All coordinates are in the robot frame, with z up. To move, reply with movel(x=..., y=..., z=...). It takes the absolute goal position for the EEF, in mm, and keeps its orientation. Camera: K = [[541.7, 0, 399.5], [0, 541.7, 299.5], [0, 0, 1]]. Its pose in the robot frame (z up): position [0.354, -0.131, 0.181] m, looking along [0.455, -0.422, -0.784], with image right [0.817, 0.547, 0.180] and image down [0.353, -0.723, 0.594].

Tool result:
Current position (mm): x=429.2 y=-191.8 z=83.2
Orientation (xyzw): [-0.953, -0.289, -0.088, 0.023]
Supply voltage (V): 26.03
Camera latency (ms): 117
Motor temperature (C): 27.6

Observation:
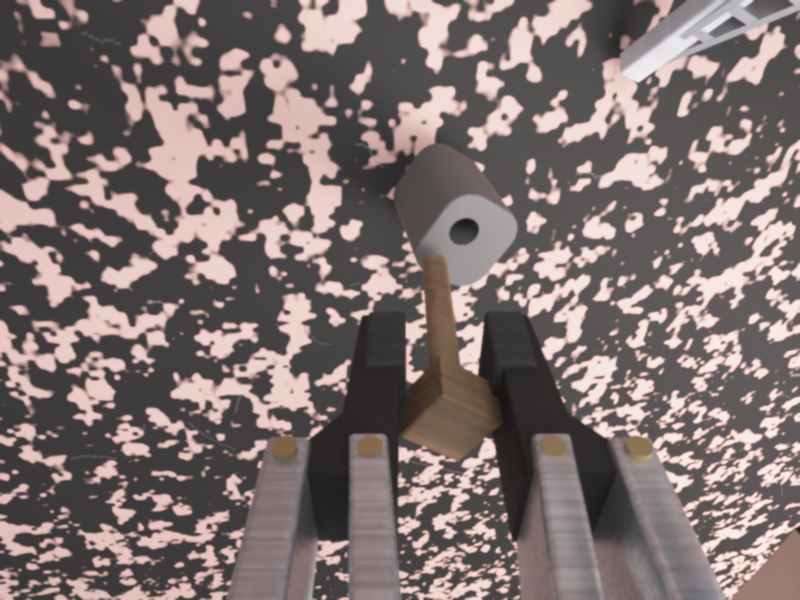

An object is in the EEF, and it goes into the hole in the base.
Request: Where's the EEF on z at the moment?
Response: 83.2 mm

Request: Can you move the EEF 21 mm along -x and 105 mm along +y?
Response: movel(x=408.2, y=-86.8, z=83.2)

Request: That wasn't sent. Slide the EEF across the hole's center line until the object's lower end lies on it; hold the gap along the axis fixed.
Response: movel(x=432.2, y=-179.0, z=83.2)
